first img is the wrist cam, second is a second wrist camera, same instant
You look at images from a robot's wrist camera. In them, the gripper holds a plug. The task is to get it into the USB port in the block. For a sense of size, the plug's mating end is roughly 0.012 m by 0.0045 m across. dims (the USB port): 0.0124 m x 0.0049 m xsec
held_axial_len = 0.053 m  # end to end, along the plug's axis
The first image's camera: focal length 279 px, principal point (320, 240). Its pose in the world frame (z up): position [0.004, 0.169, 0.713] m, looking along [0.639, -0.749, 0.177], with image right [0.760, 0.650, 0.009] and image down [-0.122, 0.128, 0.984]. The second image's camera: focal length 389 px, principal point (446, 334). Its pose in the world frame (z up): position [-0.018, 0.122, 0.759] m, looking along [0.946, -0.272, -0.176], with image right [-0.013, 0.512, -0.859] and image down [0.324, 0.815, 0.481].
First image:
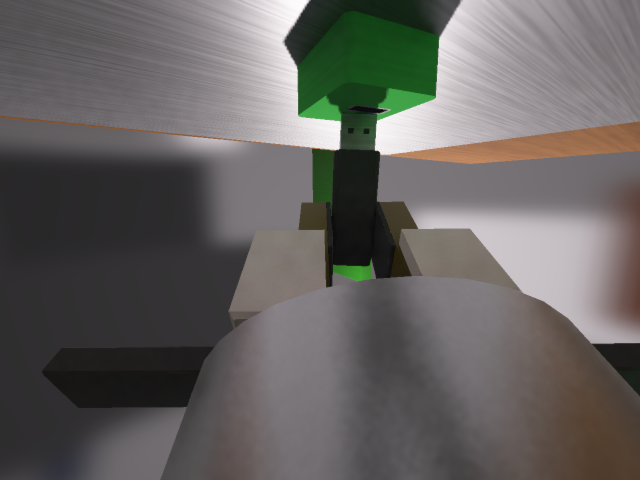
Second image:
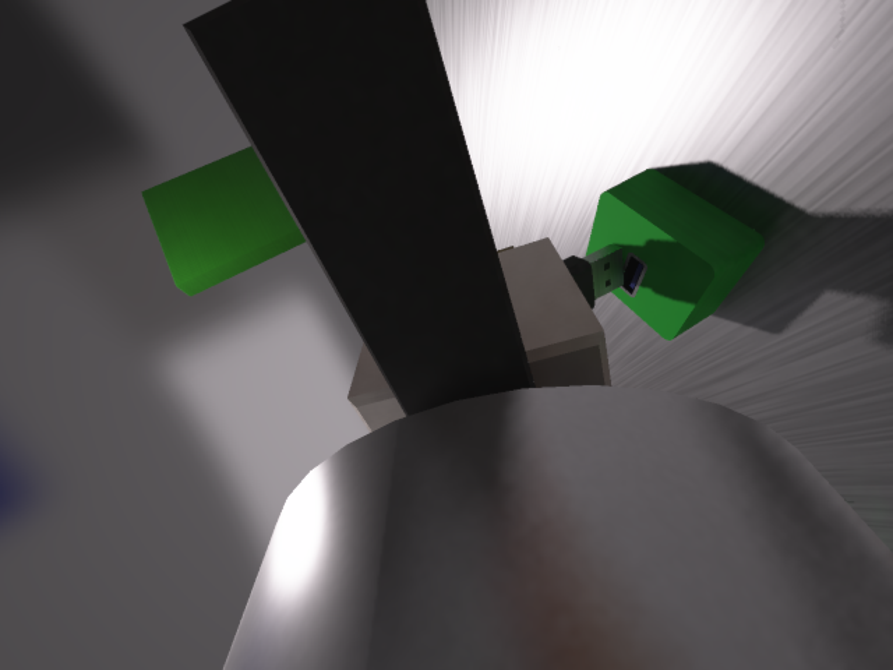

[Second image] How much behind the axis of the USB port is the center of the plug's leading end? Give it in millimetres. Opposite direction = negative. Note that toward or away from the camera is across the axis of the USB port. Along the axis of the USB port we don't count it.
1.9

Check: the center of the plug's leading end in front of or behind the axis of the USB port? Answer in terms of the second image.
Behind

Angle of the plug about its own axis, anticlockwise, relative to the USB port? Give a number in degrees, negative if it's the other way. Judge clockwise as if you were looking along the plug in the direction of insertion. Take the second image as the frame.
25

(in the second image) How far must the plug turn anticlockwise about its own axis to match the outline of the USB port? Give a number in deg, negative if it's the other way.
-25
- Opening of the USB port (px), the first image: (368, 109)
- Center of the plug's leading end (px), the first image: (358, 114)
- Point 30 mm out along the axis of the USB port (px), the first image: (366, 202)
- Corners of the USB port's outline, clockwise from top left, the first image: (348, 109), (356, 105), (388, 109), (379, 113)
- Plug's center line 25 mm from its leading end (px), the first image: (354, 188)
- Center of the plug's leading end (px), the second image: (617, 264)
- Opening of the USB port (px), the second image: (631, 275)
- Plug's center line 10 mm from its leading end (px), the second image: (589, 278)
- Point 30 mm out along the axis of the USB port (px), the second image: (544, 326)
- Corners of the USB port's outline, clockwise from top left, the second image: (631, 255), (644, 265), (632, 295), (619, 284)
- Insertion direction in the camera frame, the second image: [0.86, -0.48, 0.18]
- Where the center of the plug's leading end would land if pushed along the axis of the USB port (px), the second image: (618, 263)
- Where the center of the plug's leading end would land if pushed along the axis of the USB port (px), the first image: (358, 113)
